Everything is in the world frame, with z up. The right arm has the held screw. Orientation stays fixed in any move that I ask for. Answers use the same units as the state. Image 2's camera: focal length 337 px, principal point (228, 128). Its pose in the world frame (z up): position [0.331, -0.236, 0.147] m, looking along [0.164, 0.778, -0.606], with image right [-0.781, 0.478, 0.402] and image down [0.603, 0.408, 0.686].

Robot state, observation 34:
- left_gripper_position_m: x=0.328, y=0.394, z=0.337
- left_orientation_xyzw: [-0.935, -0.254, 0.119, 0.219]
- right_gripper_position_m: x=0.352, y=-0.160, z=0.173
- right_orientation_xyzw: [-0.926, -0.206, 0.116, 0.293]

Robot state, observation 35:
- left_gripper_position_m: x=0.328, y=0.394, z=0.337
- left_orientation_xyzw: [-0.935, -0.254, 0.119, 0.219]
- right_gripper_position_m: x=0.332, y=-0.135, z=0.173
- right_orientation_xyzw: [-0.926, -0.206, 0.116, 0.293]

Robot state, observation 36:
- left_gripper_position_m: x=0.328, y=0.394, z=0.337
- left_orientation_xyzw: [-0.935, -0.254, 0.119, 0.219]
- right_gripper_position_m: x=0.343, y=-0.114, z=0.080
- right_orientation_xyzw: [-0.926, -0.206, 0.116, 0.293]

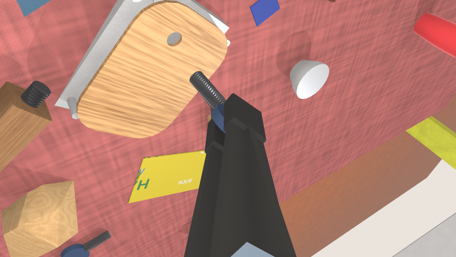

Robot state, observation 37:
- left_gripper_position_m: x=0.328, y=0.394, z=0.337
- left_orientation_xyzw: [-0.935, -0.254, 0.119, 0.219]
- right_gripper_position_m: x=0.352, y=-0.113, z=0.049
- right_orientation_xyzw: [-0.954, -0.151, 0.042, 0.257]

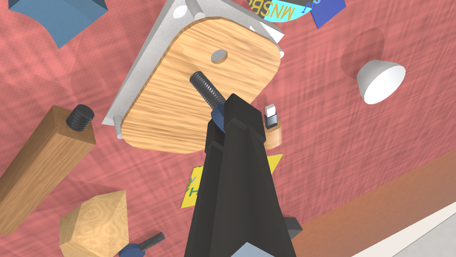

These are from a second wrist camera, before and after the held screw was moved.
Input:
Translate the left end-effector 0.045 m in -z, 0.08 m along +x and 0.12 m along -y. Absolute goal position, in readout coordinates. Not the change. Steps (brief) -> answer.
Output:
Now at x=0.328, y=0.394, z=0.337
Move by x=0.080, y=-0.120, z=-0.045
x: 0.328 + 0.080 = 0.408
y: 0.394 - 0.120 = 0.274
z: 0.337 - 0.045 = 0.292
Answer: x=0.408, y=0.274, z=0.292
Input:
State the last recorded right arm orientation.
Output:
[-0.954, -0.151, 0.042, 0.257]
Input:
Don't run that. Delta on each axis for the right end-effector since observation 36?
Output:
x=0.009, y=0.001, z=-0.031
